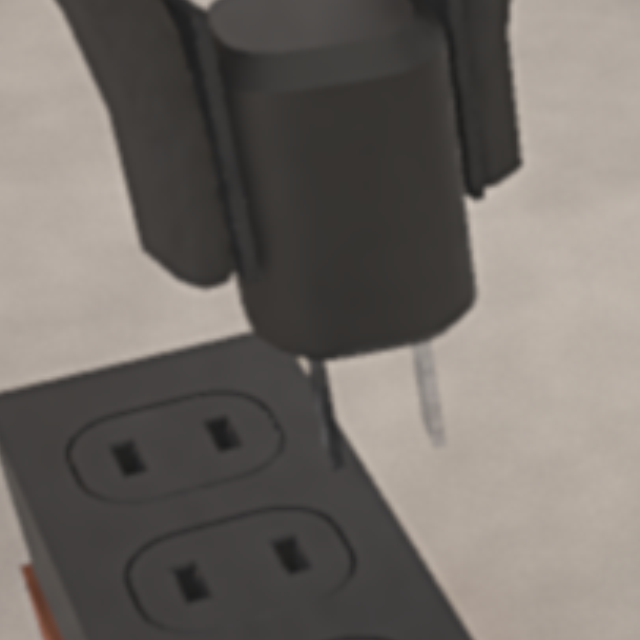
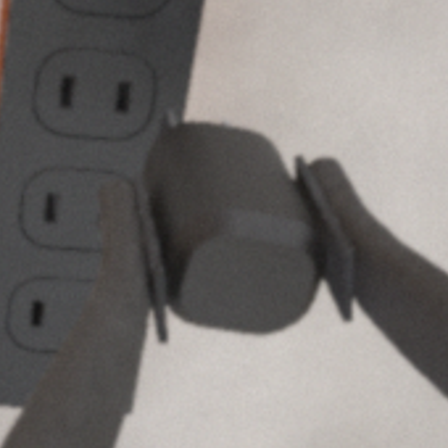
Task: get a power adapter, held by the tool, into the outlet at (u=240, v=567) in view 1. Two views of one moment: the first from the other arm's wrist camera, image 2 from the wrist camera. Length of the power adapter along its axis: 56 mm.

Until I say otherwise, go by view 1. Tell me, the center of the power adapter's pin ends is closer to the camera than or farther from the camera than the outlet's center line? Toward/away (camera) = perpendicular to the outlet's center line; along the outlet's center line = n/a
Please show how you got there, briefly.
View 1: tip at (384, 446), outlet at (240, 567)
View 2: tip at (193, 126), outlet at (95, 94)
Let g be the gap along the axis, d the offset away from view 1's camera, and s the offset to the right in view 1
s ≈ 20.1 mm
In view 1 it looks 11.4 mm out along the axis: 0.81 g + 0.59 d - 0.02 s = 11.4
In view 2 it looks 9.8 mm out along the axis: 0.43 g - 0.81 d + 0.4 s = 9.8
Solving: g = 11.6 mm, d = 4.0 mm
Final answer: farther

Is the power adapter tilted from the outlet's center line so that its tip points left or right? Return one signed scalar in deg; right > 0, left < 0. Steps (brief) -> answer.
Tip at (384, 446)
50 mm back along its center line: (319, 62)
If it were straight, that would be at (319, 62)
The difference has a component of 0.0 px left
At about 9.33 px/mm, that's 0.0 / 9.33 = 0.0 mm
Its tail end leans asin(0.0 / 50) = 0° that way
Final answer: 0

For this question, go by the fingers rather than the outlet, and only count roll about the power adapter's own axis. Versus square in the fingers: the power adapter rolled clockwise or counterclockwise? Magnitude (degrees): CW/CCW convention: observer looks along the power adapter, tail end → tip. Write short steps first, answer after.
Across its tip, its midline runs from (328, 458) to (440, 435)
Square in the fingers, that would run from (335, 467) to (433, 426)
So it's rolled about 18° clockwise
Final answer: 18° clockwise

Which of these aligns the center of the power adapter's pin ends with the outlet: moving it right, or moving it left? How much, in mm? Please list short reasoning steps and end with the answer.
Tip at (384, 446), outlet at (240, 567)
Gap along the axis ≈ 11.7 mm
Pushed straight in, it lands at (397, 523)
Its miss has a component of 162.8 px right
Scale that way ≈ 8.1 px/mm
Offset = 162.8 / 8.1 = 20.1 mm
Final answer: 20.1 mm left
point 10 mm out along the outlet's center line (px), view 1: (225, 502)
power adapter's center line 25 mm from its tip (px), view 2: (214, 186)
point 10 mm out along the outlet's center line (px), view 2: (98, 115)
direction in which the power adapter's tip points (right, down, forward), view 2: [-0.06, -0.34, 0.94]
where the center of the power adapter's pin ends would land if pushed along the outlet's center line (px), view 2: (185, 102)
